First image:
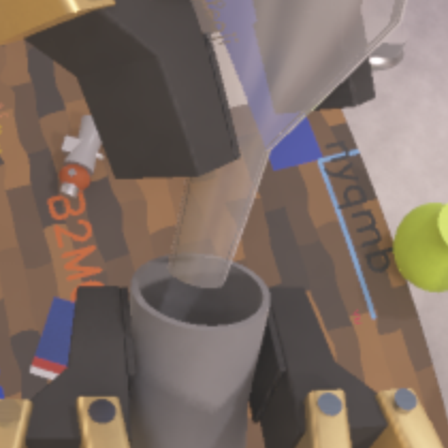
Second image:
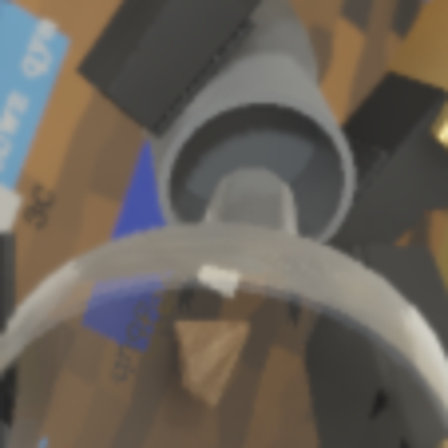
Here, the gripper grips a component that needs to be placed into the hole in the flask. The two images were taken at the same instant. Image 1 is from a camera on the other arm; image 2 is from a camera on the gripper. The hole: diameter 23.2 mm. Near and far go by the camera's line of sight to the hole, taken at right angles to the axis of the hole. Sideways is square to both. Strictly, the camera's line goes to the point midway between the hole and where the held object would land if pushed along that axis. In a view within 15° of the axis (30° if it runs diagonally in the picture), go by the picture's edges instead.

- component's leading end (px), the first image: (196, 274)
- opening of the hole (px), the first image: (201, 288)
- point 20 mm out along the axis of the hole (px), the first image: (214, 188)
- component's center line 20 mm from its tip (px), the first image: (224, 171)
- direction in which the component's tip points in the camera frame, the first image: [-0.17, 0.89, 0.43]
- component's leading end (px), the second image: (252, 206)
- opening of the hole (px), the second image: (257, 186)
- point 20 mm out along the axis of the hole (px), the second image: (281, 262)
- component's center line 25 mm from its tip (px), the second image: (240, 299)
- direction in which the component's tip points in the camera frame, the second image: [0.28, -0.42, 0.86]
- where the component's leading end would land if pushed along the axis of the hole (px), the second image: (250, 200)
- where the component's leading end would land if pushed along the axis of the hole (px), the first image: (194, 282)
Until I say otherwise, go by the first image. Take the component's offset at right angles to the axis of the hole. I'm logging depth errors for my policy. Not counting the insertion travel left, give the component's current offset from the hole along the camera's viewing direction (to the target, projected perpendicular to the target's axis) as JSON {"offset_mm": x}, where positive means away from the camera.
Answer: {"offset_mm": 2}
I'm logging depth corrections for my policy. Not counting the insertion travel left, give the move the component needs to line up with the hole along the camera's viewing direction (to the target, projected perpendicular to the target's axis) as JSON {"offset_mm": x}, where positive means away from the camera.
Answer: {"offset_mm": -2}
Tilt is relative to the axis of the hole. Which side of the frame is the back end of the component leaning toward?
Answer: Right
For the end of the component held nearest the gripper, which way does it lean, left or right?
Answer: right
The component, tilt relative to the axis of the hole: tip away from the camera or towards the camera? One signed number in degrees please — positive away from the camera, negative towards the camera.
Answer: -8
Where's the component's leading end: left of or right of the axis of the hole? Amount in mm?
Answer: 1 mm left
